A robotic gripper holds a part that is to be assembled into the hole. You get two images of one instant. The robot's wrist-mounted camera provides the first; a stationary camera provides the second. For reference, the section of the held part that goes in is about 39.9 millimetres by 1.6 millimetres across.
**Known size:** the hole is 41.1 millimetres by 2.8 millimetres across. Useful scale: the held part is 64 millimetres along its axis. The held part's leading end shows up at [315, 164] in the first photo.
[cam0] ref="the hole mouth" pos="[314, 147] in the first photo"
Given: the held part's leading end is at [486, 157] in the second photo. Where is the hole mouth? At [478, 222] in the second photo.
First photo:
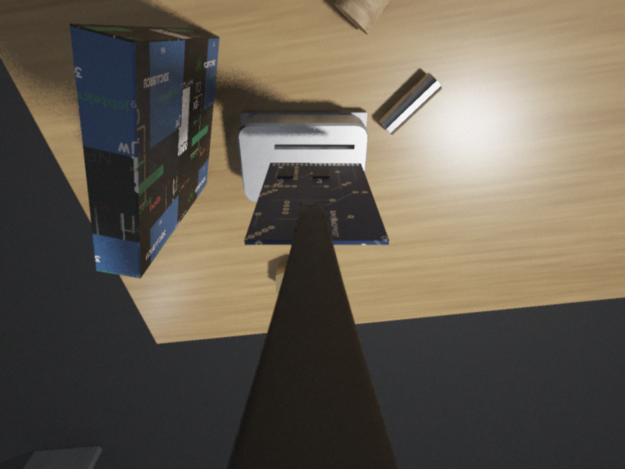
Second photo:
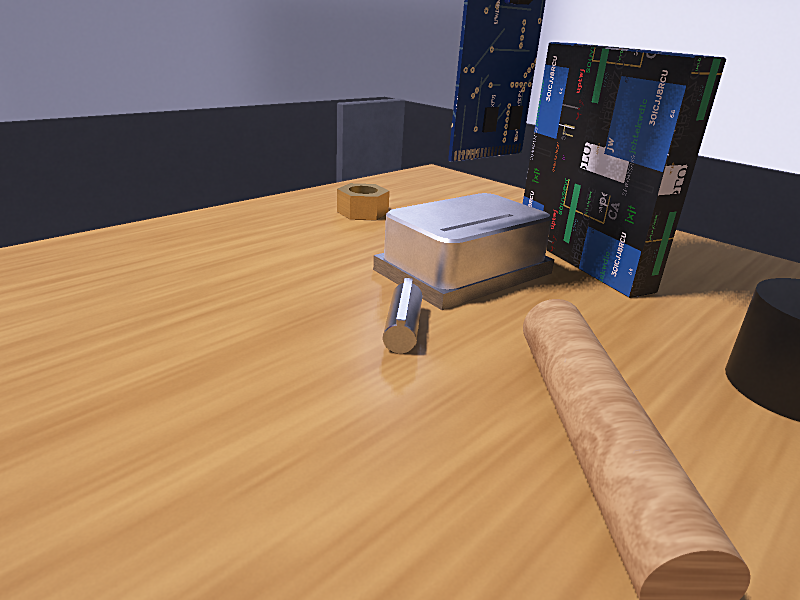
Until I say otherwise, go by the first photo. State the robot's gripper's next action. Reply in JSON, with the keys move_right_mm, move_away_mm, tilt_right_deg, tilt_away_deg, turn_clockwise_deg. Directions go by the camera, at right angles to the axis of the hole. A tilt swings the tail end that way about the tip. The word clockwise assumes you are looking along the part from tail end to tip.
{"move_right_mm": -0.3, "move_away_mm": 0.2, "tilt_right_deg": 0, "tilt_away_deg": 0, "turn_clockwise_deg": 0}
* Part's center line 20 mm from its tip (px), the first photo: [315, 181]
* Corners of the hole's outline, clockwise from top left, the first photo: [274, 144], [355, 144], [354, 149], [274, 149]
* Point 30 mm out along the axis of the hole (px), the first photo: [314, 167]
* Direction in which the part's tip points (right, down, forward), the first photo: [0.00, -0.51, 0.86]
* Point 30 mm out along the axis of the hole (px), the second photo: [487, 148]
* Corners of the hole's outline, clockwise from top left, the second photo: [439, 229], [509, 213], [513, 215], [444, 231]
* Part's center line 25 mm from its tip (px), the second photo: [495, 89]
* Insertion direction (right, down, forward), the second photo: [-0.06, 0.89, 0.45]
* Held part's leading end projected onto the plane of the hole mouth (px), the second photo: [478, 222]
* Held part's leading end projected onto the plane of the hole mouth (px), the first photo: [315, 146]
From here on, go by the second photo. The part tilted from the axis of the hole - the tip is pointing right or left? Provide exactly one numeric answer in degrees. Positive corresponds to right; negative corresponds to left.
0
